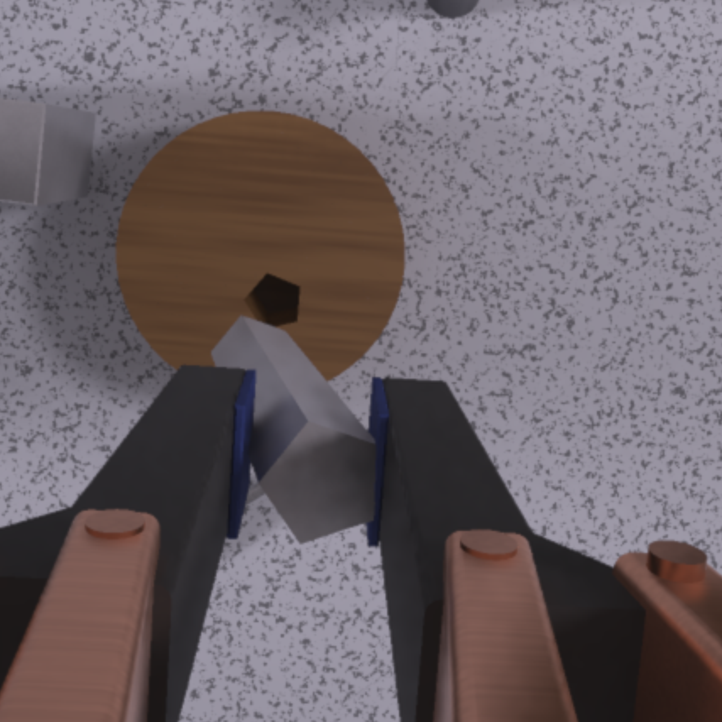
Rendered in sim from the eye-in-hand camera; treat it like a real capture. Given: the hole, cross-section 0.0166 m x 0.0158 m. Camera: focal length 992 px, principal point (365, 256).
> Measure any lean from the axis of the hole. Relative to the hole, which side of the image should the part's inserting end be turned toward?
Right

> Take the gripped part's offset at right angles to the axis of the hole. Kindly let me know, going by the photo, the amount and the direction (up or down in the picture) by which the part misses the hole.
Up, 2 mm

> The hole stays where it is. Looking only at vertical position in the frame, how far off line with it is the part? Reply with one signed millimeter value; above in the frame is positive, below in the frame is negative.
+2 mm

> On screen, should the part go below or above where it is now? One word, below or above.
below
